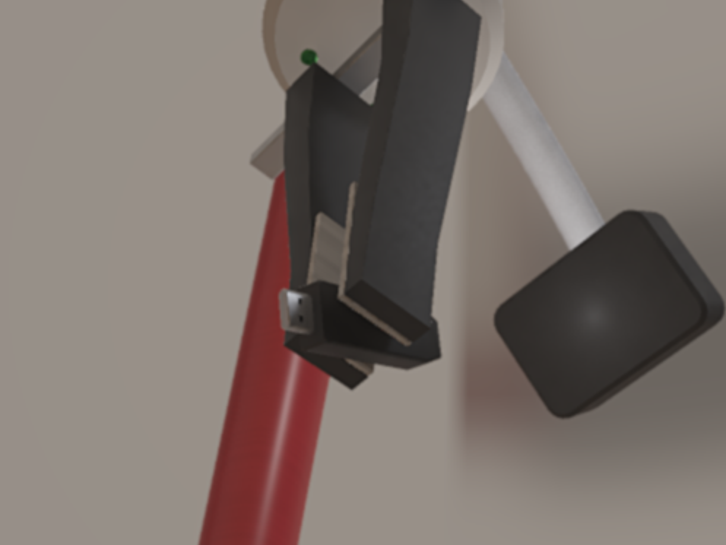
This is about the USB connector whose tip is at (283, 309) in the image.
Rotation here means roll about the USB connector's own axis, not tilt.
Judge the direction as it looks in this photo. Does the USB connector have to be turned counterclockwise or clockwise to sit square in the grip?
counterclockwise
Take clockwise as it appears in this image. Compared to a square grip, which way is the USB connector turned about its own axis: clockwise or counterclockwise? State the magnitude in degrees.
clockwise, 17.4 deg
